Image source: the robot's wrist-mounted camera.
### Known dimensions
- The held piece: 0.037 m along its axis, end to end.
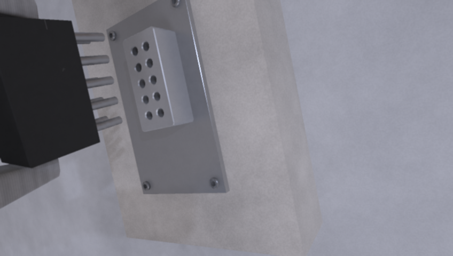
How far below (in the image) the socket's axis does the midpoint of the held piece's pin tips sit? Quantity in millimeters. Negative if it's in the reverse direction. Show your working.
Leading end at [104, 80], socket at [147, 81]
Gap along the axis ≈ 25.3 mm
Pushed straight in, it lands at [152, 80]
Its miss has a component of 1.4 px up in the image
Scale that way ≈ 2.12 px/mm
Offset = 1.4 / 2.12 = 0.7 mm
Answer: -0.7
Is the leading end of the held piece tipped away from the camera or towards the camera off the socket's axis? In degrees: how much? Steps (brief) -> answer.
Leading end at [104, 80]
30 mm back along its center line: [21, 93]
If it were straight, that would be at [15, 81]
The difference has a component of 3.0 px towards the camera
At about 1.51 px/mm, that's 3.0 / 1.51 = 2.0 mm
Its tail end leans asin(2.0 / 30) = 4° that way, so its leading end points away from the camera
Answer: Away, 4 degrees
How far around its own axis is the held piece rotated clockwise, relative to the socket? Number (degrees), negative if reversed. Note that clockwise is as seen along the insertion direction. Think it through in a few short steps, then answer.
Across its leading end, its midline runs from [94, 34] to [113, 123]
Matched to the socket, that would run from [88, 36] to [119, 122]
So it's rolled about 11° clockwise
Answer: 11
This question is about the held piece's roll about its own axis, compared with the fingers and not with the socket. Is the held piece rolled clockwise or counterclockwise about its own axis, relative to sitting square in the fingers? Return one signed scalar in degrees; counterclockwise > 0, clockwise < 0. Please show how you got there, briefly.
Across its leading end, its midline runs from [94, 34] to [113, 123]
Square in the fingers, that would run from [94, 34] to [113, 123]
So it's rolled about 0°
Answer: 0
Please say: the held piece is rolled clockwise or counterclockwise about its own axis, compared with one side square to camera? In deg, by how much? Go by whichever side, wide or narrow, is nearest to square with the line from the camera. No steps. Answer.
Clockwise, 3 degrees
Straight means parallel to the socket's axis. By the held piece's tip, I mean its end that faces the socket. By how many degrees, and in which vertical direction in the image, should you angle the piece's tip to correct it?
7° down
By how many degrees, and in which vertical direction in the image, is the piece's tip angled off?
7° up
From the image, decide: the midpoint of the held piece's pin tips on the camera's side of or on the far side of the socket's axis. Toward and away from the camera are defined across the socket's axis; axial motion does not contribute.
Camera's side
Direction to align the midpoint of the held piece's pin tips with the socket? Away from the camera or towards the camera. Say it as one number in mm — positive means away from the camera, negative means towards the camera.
3.7
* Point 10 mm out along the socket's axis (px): [129, 82]
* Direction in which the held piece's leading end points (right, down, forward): [0.46, -0.28, 0.84]
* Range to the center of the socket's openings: 13.8 cm
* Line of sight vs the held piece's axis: 52 degrees
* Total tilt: 8 degrees
